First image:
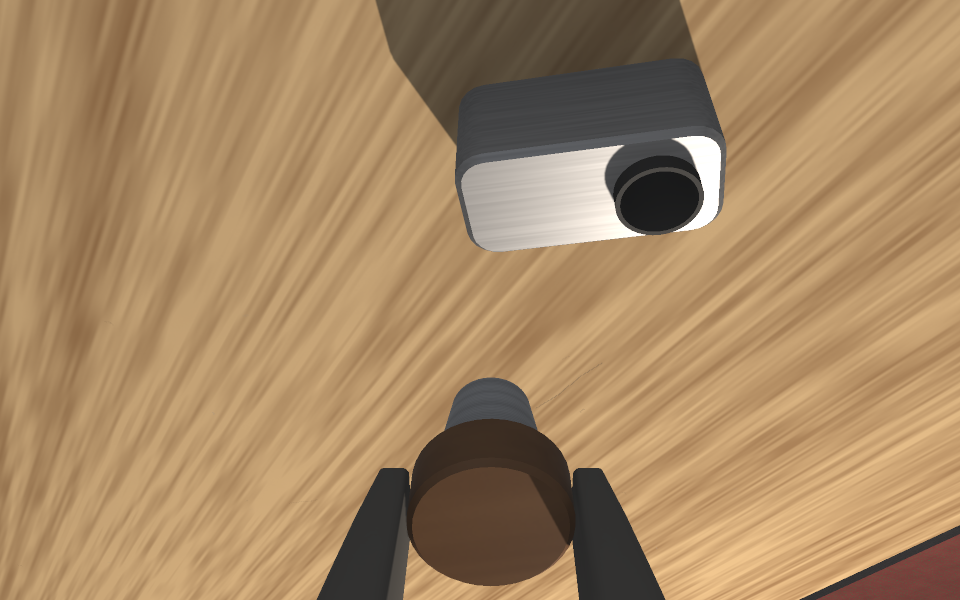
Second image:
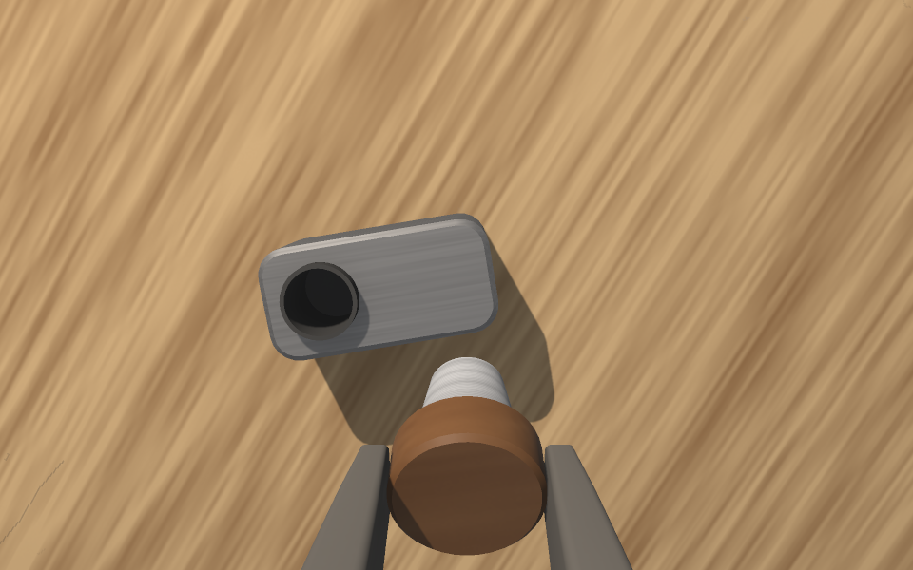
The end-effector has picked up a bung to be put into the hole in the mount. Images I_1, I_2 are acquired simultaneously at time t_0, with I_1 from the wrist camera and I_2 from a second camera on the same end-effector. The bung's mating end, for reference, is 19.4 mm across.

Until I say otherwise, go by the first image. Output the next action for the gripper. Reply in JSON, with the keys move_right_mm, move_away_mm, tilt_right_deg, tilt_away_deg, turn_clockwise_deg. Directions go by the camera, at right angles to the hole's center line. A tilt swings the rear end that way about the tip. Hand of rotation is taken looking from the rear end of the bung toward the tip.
{"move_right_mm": 42.0, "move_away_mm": 12.5, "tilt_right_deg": -3, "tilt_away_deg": 19, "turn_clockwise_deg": 0}
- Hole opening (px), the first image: (659, 202)
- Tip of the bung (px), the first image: (491, 410)
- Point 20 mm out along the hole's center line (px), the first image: (670, 255)
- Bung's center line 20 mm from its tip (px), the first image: (491, 478)
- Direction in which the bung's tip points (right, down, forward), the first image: [0.00, -0.46, 0.89]
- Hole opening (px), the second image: (318, 302)
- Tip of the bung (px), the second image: (467, 388)
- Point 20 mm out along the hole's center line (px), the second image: (304, 315)
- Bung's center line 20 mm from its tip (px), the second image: (467, 453)
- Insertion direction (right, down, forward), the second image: [-0.01, -0.14, 0.99]
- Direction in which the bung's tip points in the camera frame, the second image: [0.00, -0.46, 0.89]
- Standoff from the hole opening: 70 mm
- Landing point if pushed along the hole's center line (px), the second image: (465, 321)
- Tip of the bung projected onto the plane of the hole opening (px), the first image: (492, 184)
